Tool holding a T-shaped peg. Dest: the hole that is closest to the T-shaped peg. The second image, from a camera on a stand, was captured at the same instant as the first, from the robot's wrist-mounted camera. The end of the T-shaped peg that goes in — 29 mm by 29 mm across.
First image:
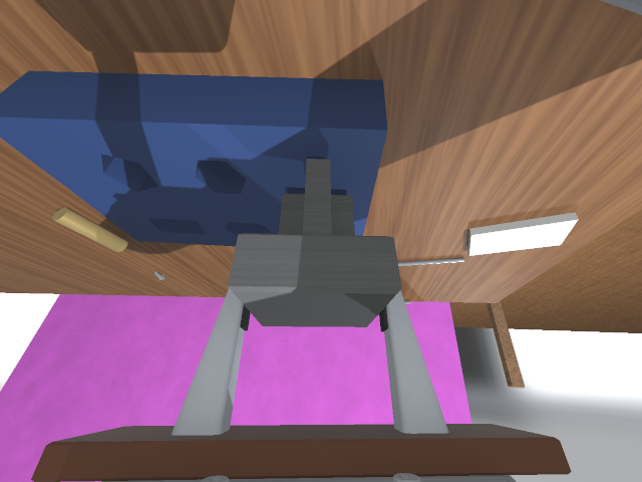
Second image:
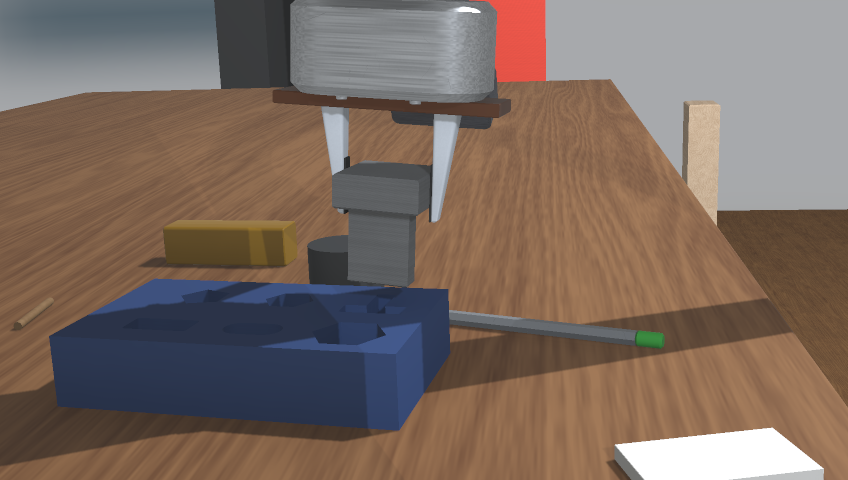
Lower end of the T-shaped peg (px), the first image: [317, 186]
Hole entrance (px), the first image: [315, 182]
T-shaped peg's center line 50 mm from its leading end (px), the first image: [315, 310]
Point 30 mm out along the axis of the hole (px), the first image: [308, 238]
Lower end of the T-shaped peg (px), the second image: [387, 276]
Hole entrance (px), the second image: [378, 303]
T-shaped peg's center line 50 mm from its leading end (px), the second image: [389, 171]
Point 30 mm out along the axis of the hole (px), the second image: [375, 240]
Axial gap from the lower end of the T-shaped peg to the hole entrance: 11 mm
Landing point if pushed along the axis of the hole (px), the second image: [388, 298]
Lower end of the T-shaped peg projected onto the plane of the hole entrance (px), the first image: [319, 167]
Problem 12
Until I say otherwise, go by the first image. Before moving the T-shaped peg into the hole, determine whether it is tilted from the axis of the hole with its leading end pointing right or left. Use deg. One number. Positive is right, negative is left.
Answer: -4
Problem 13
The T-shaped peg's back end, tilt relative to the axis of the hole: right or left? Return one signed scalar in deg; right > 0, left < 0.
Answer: +4
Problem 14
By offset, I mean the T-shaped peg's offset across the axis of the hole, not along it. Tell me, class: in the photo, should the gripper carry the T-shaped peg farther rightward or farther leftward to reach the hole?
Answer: It should carry it farther leftward.
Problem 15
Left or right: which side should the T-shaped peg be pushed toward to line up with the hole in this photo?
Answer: left
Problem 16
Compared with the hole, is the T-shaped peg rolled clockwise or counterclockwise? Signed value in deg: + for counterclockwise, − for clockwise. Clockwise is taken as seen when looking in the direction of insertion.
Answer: -3
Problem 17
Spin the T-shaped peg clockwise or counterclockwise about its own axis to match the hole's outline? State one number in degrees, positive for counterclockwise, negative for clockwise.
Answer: +3
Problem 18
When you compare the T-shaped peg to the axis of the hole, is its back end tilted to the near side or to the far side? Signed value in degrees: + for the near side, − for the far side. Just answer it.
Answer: +1
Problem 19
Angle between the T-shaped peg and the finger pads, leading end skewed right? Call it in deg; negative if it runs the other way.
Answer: 0
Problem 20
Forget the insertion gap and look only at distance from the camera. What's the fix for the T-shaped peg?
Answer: Move it away from the camera.
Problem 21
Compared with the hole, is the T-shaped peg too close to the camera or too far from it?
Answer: Too close
